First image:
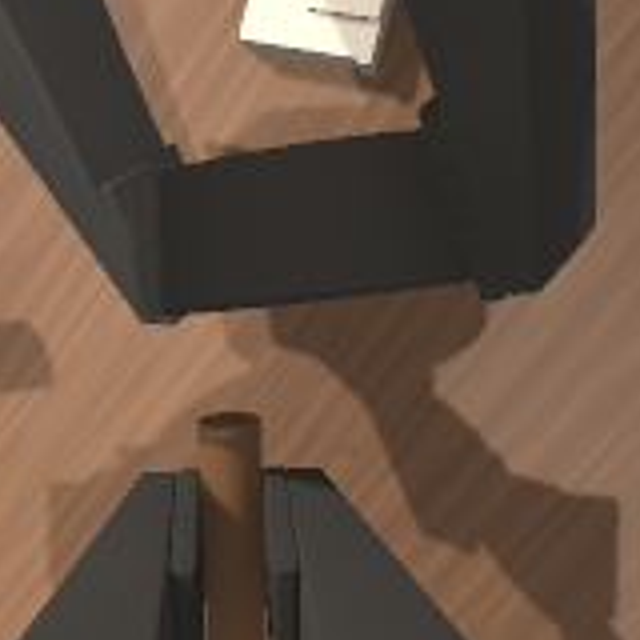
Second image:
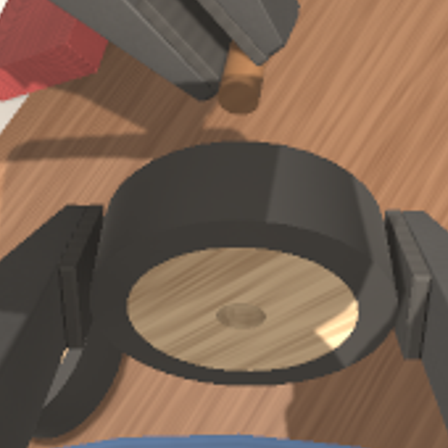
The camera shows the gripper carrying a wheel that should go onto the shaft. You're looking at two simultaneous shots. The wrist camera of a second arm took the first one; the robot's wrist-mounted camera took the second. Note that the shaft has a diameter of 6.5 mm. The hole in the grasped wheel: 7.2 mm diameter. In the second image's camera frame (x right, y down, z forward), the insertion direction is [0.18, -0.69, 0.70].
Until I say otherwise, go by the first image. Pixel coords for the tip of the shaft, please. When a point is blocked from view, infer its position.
(229, 419)
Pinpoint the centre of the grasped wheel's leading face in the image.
(331, 293)
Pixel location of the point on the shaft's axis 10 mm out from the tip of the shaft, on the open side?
(226, 323)
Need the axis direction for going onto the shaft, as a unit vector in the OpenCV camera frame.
[0.04, 0.98, 0.20]
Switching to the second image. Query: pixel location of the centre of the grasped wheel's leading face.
(242, 235)
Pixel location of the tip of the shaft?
(238, 99)
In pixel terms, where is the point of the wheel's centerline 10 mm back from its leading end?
(241, 288)
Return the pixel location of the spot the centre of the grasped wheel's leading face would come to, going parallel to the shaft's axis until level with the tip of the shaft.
(251, 186)
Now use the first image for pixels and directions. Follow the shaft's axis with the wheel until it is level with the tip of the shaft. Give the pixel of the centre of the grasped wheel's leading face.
(331, 385)
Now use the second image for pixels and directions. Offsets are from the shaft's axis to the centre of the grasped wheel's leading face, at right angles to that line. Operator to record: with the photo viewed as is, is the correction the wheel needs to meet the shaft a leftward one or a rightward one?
Leftward
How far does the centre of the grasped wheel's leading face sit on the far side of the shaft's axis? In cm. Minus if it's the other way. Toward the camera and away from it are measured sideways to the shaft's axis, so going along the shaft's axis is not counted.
1.90
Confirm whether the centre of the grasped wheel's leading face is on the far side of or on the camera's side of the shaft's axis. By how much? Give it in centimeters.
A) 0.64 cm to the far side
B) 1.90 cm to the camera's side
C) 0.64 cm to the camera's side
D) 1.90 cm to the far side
D
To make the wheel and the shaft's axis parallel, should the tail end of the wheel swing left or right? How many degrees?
Left, 7°
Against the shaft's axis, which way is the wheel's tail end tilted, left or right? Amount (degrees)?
Right, 7°
